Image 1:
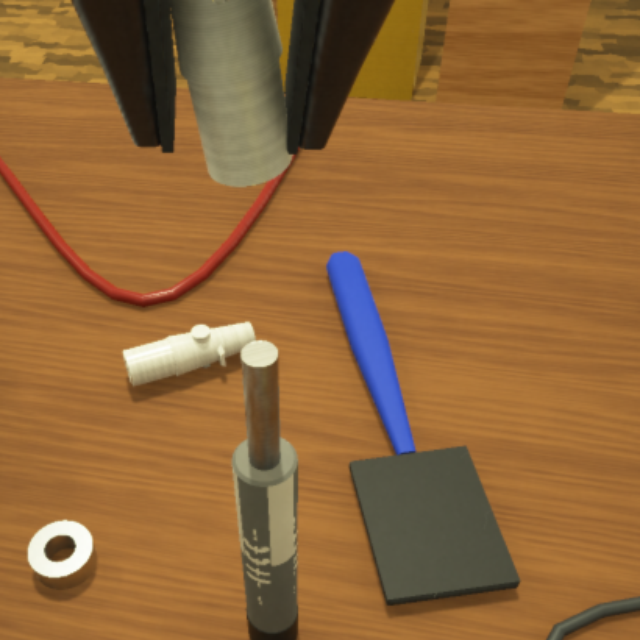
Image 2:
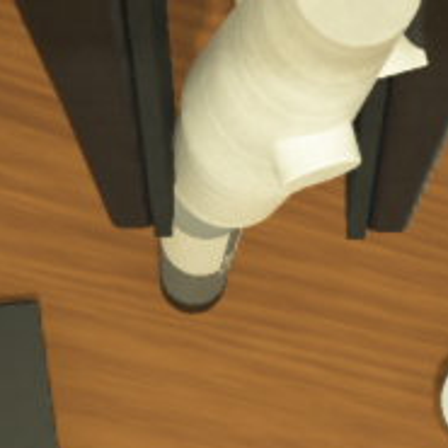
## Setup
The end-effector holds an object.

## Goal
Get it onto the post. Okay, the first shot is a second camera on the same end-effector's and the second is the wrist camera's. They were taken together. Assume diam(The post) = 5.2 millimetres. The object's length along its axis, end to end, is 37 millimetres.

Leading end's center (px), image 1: (250, 163)
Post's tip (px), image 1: (259, 353)
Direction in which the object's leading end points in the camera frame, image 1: [0.18, 0.62, 0.76]
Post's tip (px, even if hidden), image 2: (215, 134)
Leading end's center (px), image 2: (229, 161)
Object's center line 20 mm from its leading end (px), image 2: (283, 80)
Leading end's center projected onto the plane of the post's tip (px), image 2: (215, 224)
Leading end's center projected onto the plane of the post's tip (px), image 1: (257, 312)
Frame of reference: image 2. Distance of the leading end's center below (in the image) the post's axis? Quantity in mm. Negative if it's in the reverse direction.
9
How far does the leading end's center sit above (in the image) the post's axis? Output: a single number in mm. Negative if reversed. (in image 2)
-9
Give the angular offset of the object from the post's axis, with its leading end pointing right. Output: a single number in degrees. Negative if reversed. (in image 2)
-7
